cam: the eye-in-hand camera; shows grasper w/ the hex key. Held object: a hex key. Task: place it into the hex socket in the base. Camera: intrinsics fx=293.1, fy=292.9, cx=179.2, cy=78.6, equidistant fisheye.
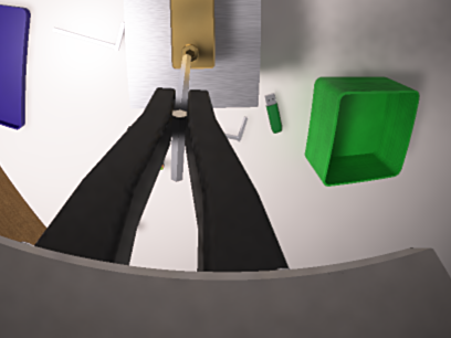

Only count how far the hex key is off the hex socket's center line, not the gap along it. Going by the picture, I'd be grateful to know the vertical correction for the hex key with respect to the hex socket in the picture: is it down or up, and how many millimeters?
Up, 2.5 mm
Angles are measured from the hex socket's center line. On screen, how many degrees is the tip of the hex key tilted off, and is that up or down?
7.1°, up
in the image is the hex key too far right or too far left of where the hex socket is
too far left
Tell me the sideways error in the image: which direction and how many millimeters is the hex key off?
Left, 1.8 mm
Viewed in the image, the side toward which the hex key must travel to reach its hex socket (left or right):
Right
